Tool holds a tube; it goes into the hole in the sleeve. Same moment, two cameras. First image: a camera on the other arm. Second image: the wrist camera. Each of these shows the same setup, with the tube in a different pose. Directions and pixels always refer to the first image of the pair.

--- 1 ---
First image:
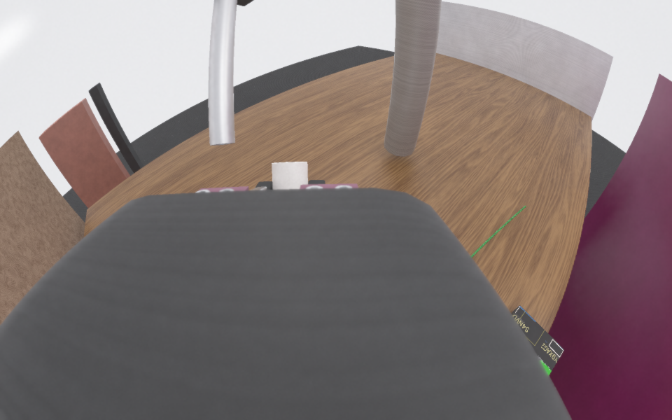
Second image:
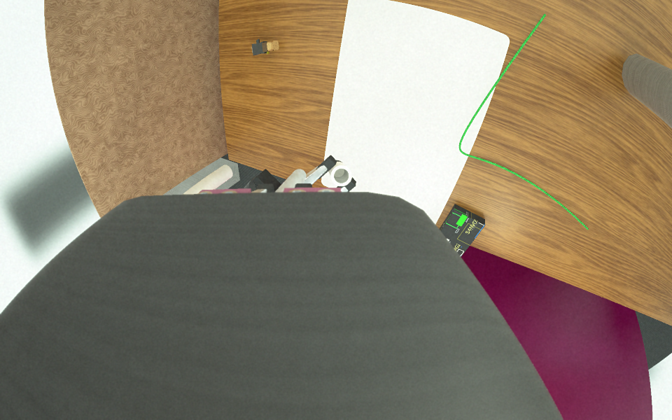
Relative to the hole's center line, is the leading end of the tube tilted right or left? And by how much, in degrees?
Right, 2°

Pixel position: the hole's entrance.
(289, 162)

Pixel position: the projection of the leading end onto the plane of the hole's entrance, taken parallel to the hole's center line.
(223, 167)

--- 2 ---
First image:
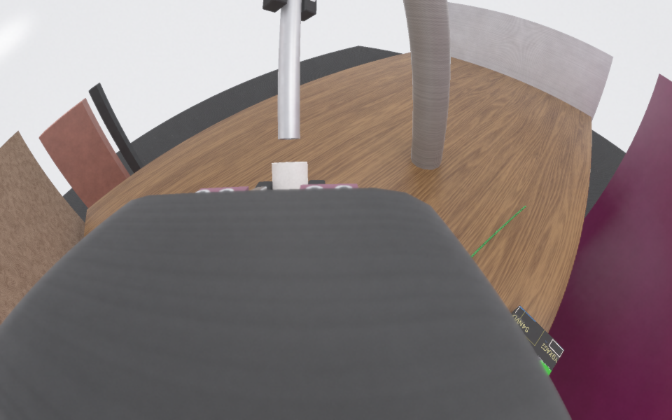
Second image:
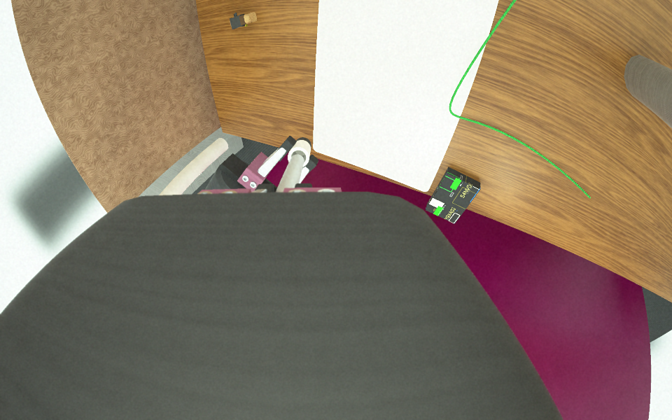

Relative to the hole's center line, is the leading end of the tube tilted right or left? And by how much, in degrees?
0°

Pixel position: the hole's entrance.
(289, 162)

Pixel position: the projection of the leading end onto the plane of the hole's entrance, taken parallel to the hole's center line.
(289, 162)

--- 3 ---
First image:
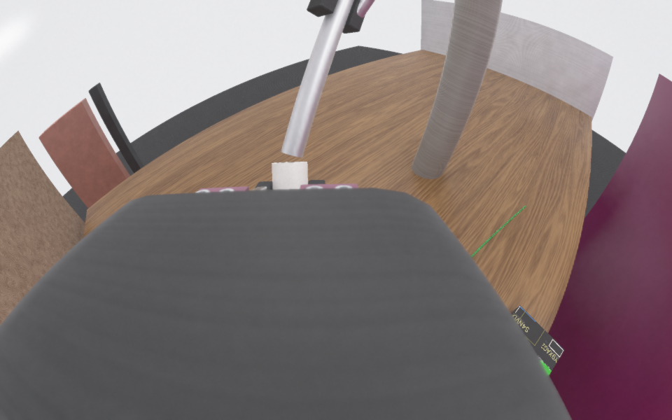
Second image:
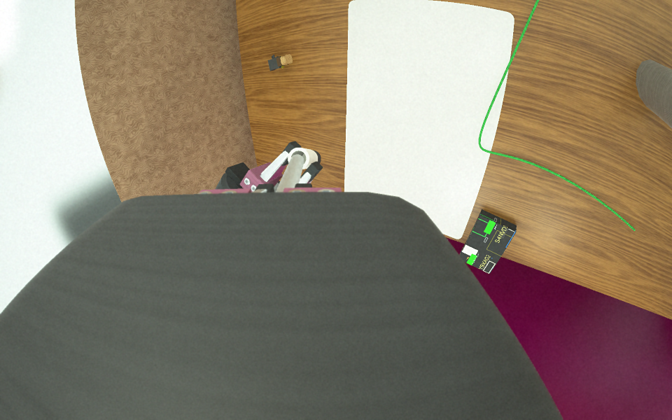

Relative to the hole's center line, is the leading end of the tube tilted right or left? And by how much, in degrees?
Left, 17°

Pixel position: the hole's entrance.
(289, 162)

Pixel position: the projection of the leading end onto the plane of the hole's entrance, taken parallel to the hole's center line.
(292, 162)

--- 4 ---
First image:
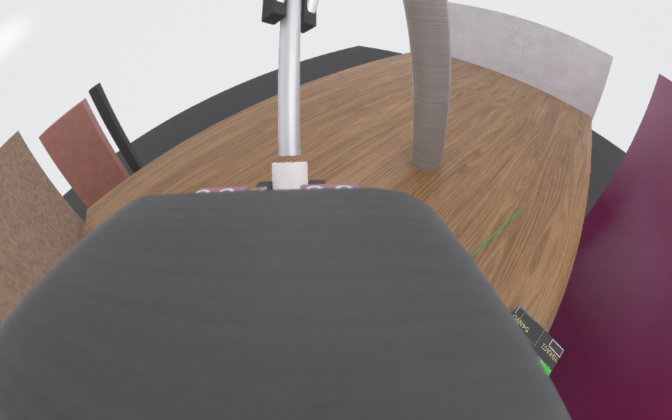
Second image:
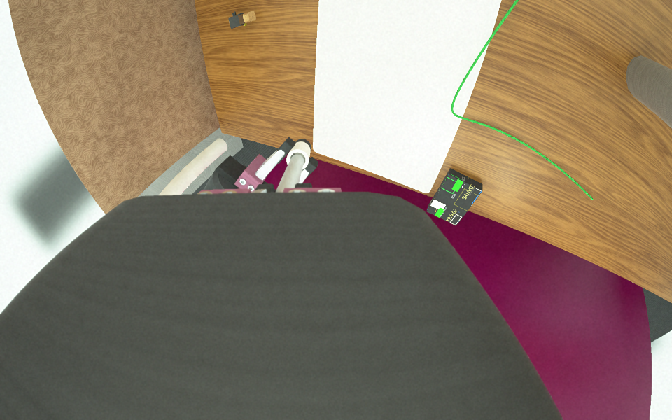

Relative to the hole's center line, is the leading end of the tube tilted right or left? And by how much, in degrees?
0°

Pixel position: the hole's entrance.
(289, 162)

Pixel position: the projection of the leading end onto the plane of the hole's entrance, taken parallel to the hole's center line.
(289, 162)
